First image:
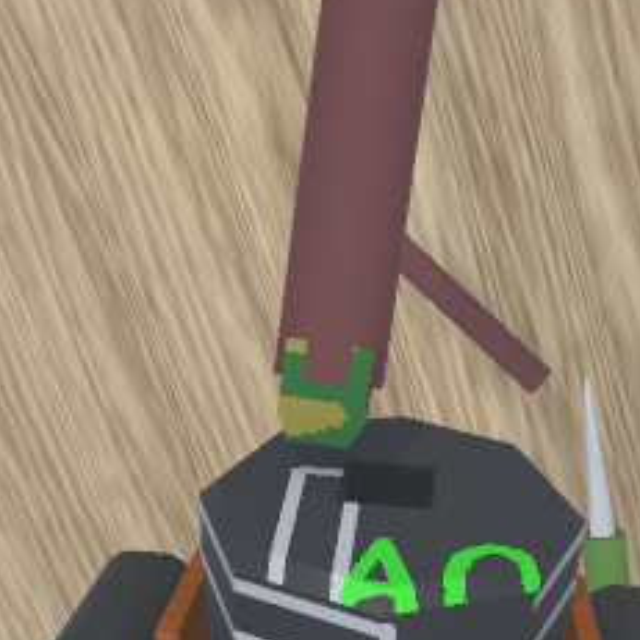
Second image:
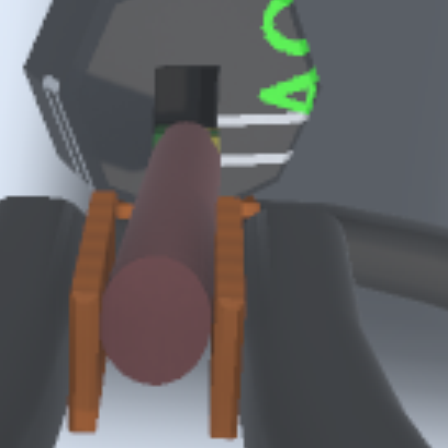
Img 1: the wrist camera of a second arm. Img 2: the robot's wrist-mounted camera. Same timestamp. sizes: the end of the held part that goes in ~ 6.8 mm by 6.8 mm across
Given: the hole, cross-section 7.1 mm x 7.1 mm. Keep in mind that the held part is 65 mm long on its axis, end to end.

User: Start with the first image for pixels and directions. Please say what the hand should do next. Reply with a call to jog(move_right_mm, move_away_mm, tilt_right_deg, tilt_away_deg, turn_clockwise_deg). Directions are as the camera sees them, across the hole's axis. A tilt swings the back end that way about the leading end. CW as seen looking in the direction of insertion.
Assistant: jog(5.6, -1.0, -6, -22, -1)
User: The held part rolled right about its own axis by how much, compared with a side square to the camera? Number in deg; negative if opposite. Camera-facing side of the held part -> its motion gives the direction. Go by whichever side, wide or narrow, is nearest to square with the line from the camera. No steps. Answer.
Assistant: -4.1
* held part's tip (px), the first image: (320,442)
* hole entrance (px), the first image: (387,482)
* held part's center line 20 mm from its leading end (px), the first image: (353,191)
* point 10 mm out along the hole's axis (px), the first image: (394,369)
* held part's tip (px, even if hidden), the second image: (187,154)
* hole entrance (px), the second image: (186,99)
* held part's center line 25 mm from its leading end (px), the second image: (178,200)
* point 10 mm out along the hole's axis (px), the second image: (220,119)
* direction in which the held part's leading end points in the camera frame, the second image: [0.01, -0.17, 0.99]
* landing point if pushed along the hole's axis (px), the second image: (178,148)
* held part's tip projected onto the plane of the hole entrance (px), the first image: (319,473)
